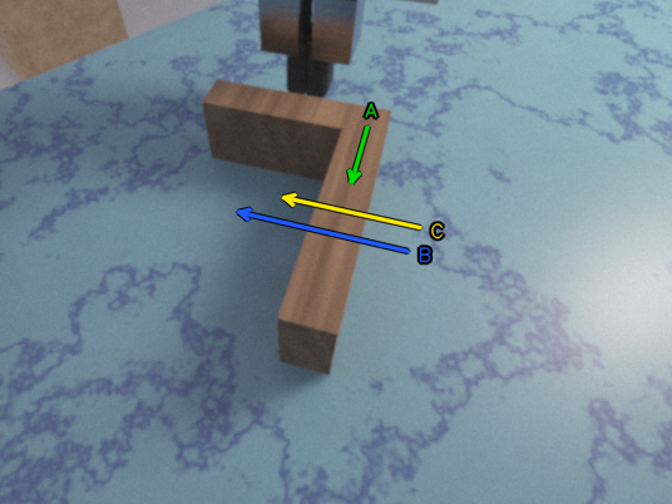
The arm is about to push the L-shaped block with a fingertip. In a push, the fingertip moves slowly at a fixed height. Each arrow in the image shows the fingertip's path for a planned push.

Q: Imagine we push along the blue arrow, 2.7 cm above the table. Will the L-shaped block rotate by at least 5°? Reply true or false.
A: true

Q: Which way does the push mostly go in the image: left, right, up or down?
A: left

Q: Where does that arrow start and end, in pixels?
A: From [407, 251] to [239, 212]
